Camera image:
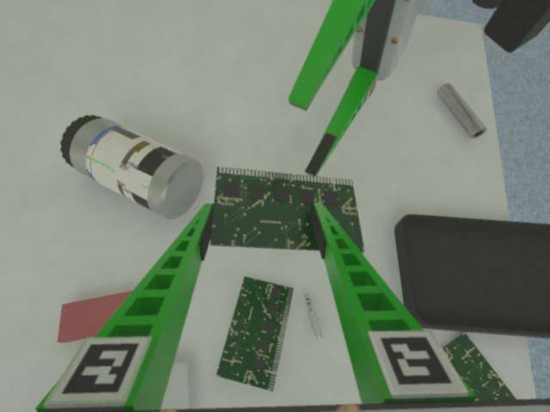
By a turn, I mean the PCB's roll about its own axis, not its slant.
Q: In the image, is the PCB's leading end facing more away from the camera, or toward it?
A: away
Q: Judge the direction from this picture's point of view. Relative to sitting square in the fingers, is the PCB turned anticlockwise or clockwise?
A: clockwise
